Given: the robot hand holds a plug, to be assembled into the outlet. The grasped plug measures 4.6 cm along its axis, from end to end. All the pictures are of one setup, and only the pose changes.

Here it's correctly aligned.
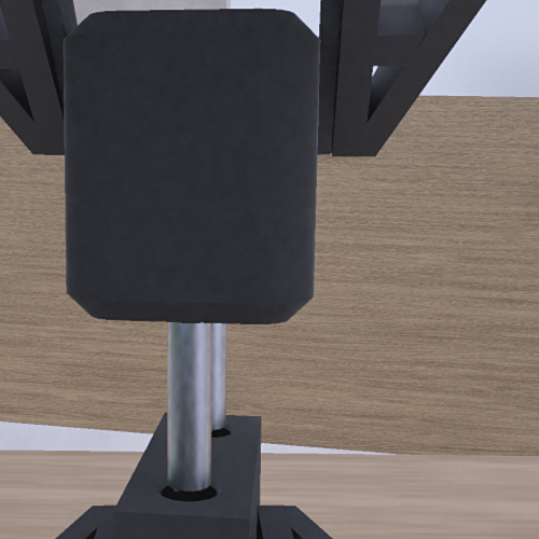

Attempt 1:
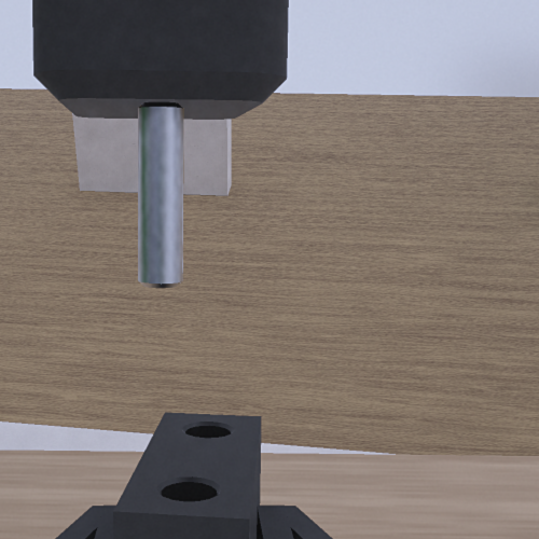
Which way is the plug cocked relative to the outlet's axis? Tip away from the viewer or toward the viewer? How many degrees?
0 degrees
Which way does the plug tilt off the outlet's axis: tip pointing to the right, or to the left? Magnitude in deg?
0 degrees
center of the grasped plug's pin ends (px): (158, 273)
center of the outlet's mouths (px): (199, 456)
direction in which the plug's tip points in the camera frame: [-0.01, 0.99, 0.12]
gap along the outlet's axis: 20.4 mm

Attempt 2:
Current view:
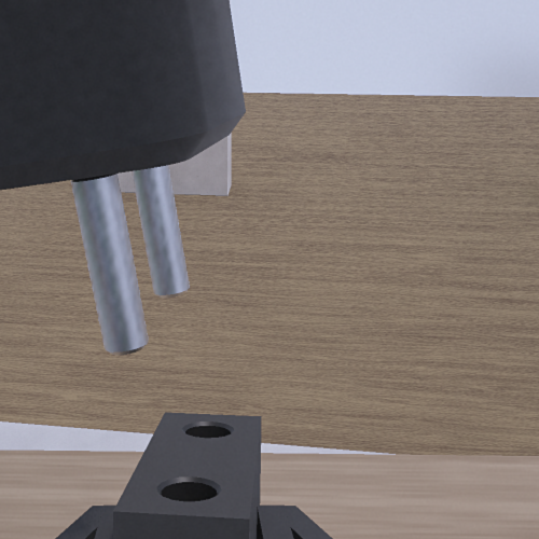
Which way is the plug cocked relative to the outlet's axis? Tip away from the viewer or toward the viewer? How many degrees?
away, 6 degrees
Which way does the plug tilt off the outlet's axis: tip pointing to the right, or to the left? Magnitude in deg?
right, 10 degrees
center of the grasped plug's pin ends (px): (152, 318)
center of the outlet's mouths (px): (199, 456)
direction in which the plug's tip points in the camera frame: [0.16, 0.96, 0.23]
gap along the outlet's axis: 15.6 mm

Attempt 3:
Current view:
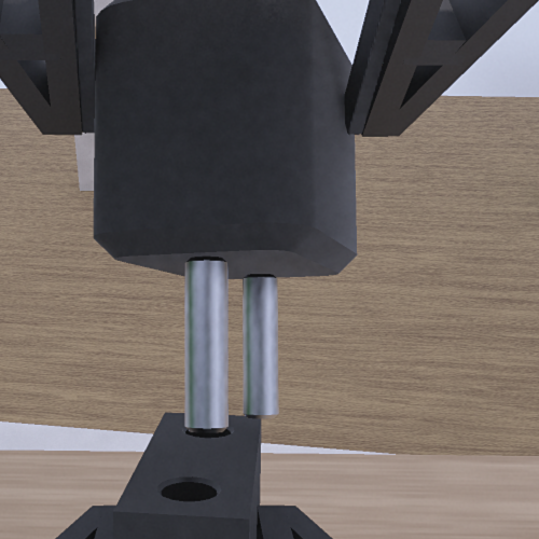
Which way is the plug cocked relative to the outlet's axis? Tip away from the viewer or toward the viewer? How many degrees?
toward, 13 degrees
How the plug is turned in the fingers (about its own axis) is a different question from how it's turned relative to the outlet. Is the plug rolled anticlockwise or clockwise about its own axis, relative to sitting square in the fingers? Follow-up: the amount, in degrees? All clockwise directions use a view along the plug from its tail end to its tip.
clockwise, 26 degrees
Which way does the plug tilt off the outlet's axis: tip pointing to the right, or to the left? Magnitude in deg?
right, 1 degree
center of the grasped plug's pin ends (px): (236, 423)
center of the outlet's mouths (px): (199, 456)
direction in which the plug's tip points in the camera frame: [0.00, 0.99, -0.10]
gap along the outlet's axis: 3.6 mm

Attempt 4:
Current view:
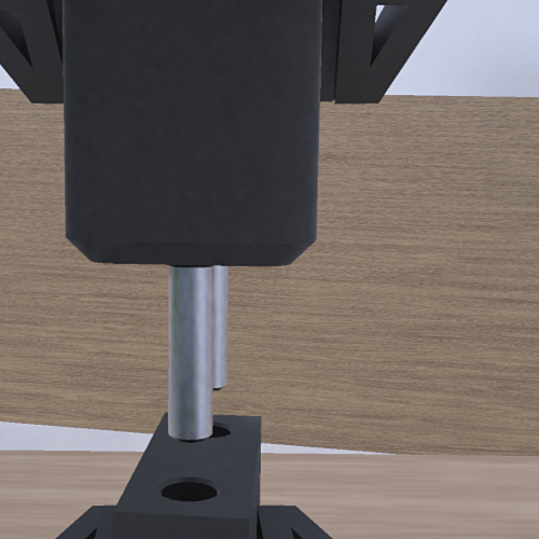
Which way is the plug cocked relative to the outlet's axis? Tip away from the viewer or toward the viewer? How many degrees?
0 degrees
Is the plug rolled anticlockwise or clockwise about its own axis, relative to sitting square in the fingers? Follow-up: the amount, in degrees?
0 degrees
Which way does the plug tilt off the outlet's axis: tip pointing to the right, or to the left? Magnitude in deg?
0 degrees
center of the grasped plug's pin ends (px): (200, 409)
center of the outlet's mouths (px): (199, 456)
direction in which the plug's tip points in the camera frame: [-0.01, 0.99, 0.12]
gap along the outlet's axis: 5.5 mm

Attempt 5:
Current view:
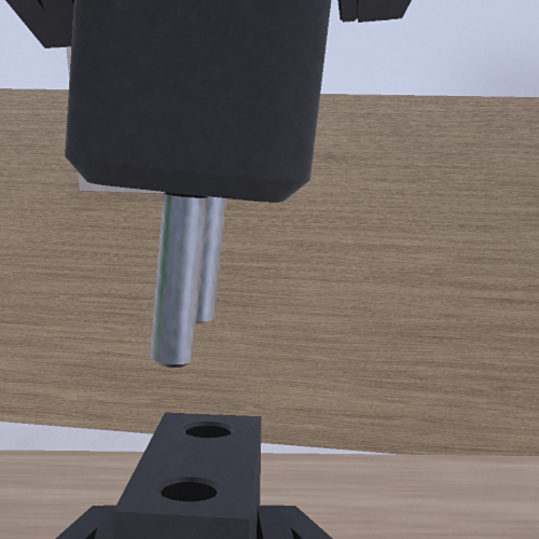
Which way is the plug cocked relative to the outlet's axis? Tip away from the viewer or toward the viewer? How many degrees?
away, 3 degrees
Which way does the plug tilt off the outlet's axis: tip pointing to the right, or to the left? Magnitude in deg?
left, 5 degrees
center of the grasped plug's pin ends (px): (185, 339)
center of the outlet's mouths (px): (199, 456)
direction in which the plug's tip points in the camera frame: [-0.09, 0.98, 0.18]
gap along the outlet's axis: 12.7 mm

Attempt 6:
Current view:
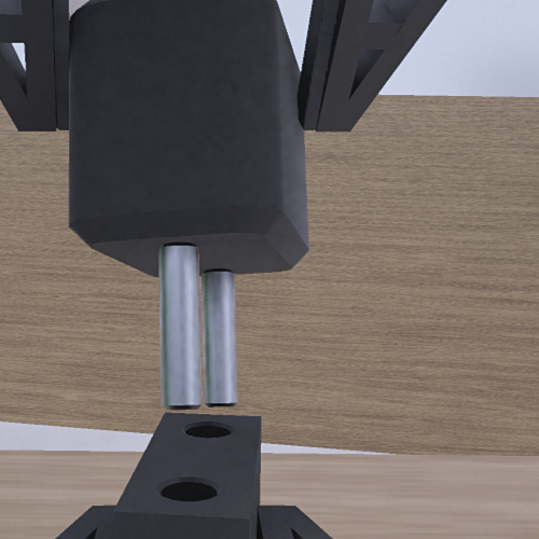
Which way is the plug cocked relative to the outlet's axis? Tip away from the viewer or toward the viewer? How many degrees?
toward, 16 degrees
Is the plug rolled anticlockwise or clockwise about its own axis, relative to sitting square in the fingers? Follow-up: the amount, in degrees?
clockwise, 23 degrees
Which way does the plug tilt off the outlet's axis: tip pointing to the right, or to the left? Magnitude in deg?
right, 2 degrees
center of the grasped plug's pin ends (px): (203, 408)
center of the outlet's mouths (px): (199, 456)
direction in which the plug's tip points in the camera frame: [0.02, 0.99, -0.15]
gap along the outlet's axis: 4.3 mm

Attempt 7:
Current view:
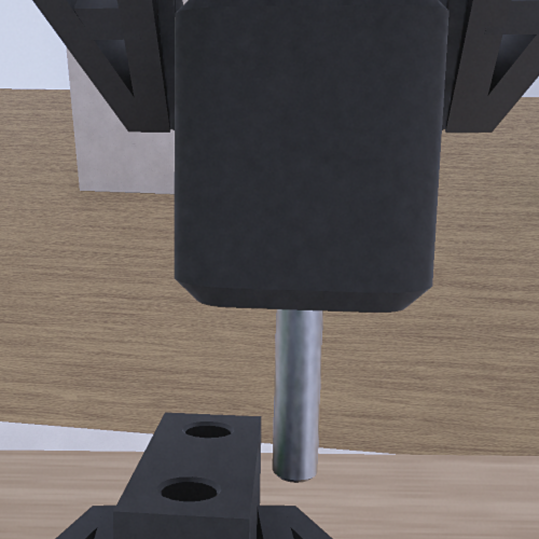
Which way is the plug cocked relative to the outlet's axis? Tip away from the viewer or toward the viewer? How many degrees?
away, 3 degrees
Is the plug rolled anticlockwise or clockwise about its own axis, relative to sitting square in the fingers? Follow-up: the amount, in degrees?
0 degrees
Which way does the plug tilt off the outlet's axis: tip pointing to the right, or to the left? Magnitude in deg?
0 degrees
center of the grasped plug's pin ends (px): (295, 439)
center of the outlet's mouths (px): (199, 456)
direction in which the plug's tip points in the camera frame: [-0.01, 0.98, 0.17]
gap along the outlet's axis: 2.5 mm
